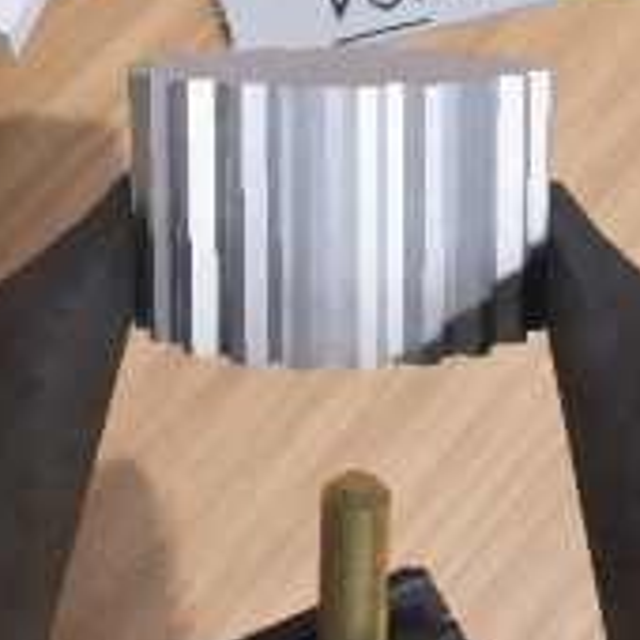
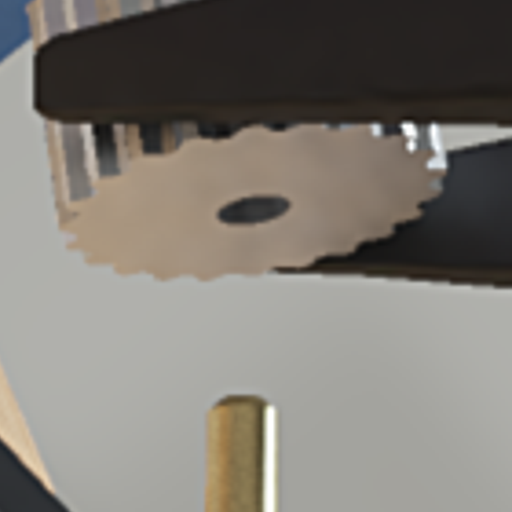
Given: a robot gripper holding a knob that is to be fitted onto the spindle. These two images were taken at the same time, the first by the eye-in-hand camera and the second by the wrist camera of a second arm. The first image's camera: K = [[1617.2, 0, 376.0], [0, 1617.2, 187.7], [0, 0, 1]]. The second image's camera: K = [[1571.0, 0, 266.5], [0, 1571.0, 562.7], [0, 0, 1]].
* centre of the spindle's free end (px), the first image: (357, 481)
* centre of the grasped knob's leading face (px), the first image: (341, 312)
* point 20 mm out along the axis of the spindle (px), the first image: (366, 226)
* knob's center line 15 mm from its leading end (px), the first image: (340, 99)
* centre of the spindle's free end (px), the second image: (242, 399)
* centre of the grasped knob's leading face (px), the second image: (253, 210)
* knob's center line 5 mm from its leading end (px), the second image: (243, 147)
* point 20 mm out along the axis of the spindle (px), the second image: (246, 141)
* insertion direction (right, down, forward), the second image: [-0.01, 0.99, -0.15]
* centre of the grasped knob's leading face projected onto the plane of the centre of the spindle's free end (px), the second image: (251, 393)
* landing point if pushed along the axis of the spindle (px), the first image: (335, 487)
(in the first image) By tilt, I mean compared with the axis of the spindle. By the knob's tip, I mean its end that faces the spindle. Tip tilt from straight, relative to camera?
9.3° toward the camera.
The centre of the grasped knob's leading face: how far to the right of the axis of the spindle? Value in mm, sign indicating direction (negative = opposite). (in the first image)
-2
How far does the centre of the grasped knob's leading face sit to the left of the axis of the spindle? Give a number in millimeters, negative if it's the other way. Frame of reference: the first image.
2
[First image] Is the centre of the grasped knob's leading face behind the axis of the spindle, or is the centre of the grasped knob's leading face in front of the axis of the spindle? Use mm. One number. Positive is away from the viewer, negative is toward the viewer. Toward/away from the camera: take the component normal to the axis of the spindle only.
-1
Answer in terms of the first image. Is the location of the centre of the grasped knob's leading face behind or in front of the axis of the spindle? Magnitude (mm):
in front, 1 mm
